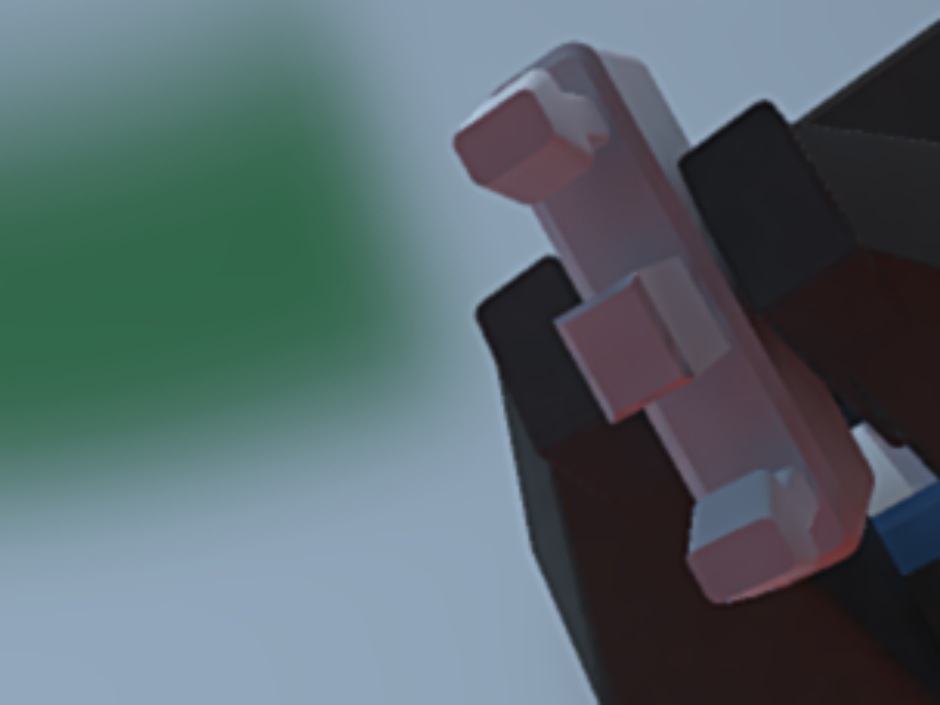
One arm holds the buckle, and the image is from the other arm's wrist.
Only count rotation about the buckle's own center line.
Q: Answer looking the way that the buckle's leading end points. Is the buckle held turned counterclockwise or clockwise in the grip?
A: Counterclockwise
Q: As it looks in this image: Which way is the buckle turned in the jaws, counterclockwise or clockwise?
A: Clockwise
